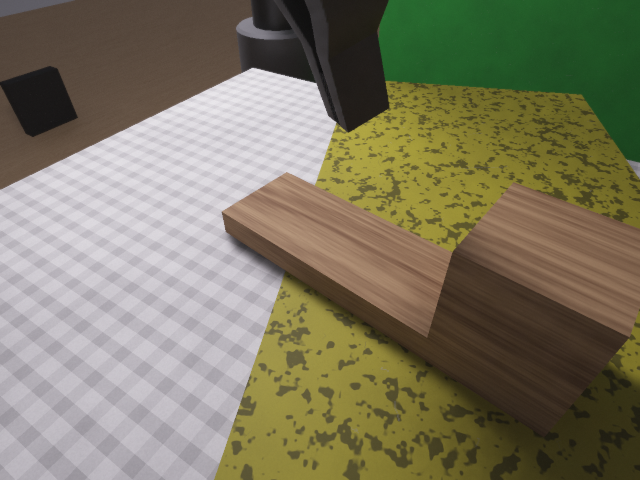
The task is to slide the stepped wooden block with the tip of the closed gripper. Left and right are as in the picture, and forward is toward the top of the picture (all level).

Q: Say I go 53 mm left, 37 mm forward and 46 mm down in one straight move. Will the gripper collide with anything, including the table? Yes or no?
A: No
